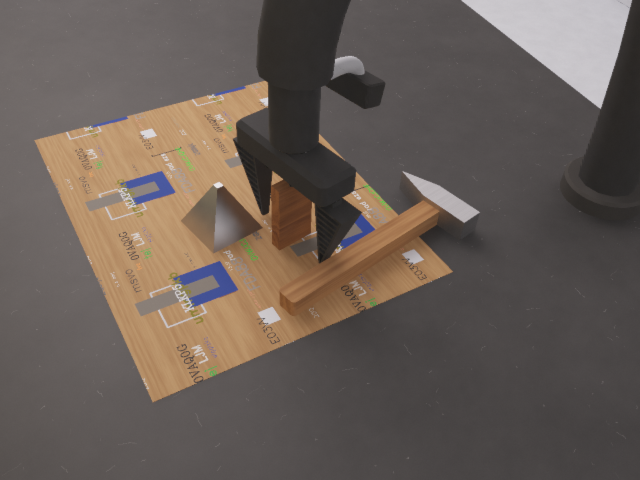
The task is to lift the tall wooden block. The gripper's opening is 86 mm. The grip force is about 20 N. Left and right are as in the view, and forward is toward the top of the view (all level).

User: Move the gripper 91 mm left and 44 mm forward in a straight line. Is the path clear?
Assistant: No.
